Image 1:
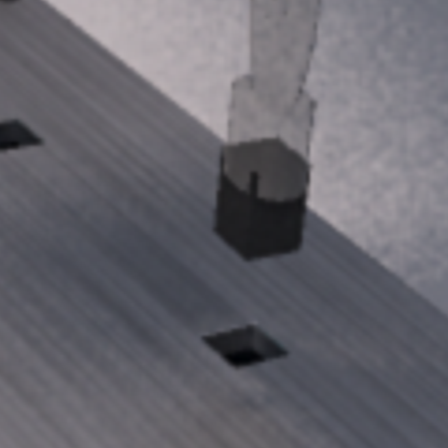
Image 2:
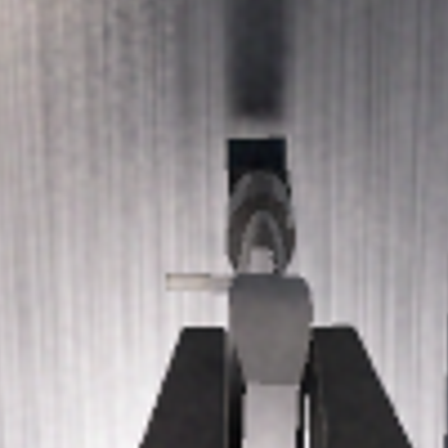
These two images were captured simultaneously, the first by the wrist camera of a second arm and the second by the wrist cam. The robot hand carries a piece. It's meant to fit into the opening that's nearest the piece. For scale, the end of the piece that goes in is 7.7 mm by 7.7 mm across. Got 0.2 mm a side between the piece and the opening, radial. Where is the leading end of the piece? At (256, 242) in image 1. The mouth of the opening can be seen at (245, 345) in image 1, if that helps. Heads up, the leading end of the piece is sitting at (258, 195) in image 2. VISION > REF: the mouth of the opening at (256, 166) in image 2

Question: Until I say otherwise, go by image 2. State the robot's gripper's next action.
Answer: Roll the piece 3° anticlockwise, as seen from its tail end. Then guide it straight in.
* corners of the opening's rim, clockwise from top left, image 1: (199, 336), (254, 322), (290, 354), (235, 368)
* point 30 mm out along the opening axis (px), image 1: (270, 126)
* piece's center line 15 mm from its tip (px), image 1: (269, 130)
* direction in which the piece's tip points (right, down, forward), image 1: [-0.16, 0.84, 0.52]
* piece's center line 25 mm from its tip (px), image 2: (261, 254)
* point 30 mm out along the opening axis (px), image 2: (260, 231)
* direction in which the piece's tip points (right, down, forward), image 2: [0.00, -0.33, 0.94]
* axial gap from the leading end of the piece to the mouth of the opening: 14 mm
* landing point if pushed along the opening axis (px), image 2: (256, 165)
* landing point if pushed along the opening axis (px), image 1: (244, 344)
